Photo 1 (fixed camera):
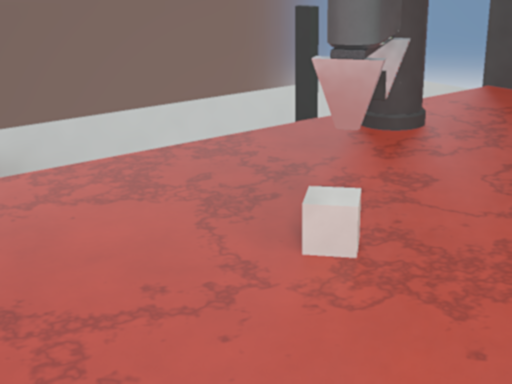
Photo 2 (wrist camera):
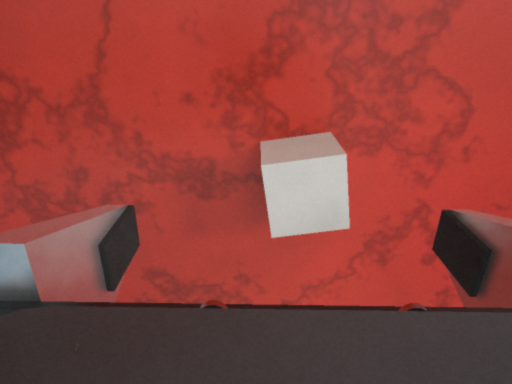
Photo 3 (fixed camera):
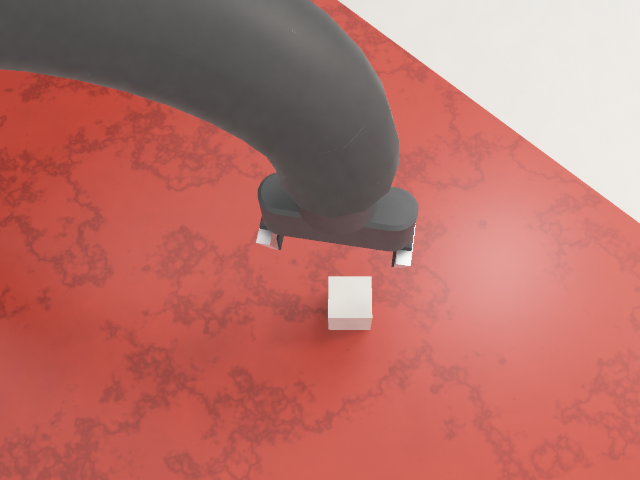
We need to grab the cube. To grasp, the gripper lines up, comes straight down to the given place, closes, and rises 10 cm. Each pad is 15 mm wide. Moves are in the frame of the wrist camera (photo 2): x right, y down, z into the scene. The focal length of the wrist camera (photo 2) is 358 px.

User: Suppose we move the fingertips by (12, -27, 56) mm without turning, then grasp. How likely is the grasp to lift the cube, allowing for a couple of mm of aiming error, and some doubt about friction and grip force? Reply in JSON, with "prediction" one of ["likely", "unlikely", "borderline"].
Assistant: {"prediction": "borderline"}

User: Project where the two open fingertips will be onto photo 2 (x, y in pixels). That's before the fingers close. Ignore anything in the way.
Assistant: (201, 156) and (403, 159)

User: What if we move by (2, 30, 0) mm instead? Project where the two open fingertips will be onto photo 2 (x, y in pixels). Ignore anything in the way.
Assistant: (145, 319) and (443, 323)

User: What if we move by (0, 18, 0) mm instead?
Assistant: (137, 279) and (436, 284)

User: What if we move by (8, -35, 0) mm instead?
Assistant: (164, 116) and (462, 120)

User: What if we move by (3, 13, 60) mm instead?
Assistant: (183, 241) and (379, 243)

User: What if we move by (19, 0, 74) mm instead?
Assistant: (219, 212) and (401, 214)

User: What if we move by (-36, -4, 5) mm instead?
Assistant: (37, 213) and (322, 217)

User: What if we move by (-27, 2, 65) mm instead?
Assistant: (127, 217) and (318, 219)
